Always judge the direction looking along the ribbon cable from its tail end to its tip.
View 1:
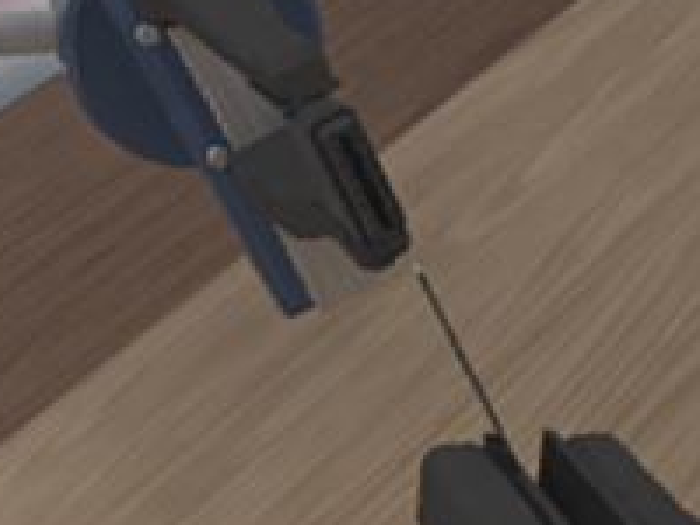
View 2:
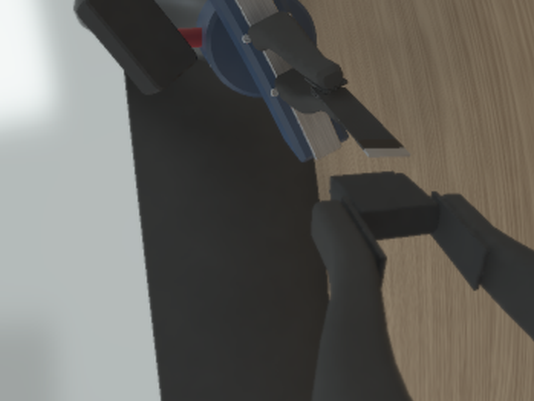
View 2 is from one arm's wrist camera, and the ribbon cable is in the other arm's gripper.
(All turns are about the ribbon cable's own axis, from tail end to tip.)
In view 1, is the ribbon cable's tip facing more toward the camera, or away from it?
Away
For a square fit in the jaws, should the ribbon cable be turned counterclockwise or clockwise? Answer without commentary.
Clockwise
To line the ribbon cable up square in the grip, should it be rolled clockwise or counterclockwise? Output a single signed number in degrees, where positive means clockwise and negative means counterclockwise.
28
